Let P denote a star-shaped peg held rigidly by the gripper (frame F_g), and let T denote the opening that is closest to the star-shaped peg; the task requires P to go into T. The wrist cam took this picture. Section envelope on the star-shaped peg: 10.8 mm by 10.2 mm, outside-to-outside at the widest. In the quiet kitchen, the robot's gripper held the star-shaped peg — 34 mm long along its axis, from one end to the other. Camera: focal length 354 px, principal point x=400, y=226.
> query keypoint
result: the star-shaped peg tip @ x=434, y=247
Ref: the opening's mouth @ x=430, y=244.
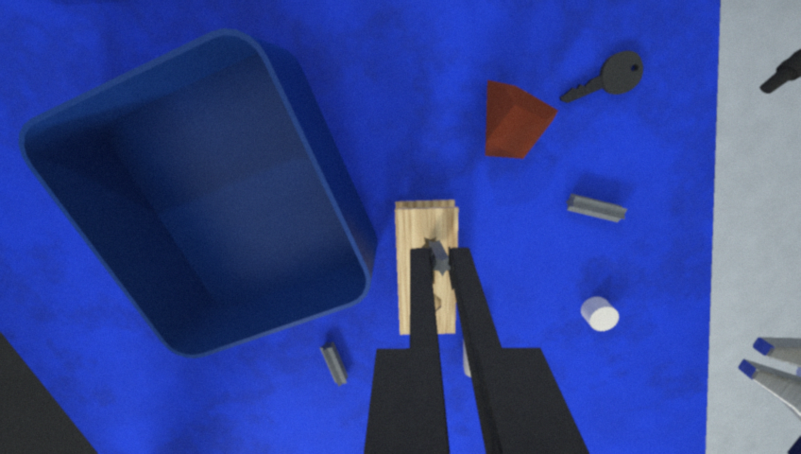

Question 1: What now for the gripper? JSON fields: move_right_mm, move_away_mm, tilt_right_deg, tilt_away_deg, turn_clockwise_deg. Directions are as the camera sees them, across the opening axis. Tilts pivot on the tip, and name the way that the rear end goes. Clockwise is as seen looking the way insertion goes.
{"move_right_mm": -1.9, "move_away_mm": -0.5, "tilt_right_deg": -4, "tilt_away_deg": 7, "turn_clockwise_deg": 0}
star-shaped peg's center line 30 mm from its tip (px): x=441, y=263
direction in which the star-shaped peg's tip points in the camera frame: [-0.03, -0.23, 0.97]
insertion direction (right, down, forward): [0.01, -0.35, 0.94]
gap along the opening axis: 3 mm
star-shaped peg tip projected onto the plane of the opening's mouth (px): x=433, y=245
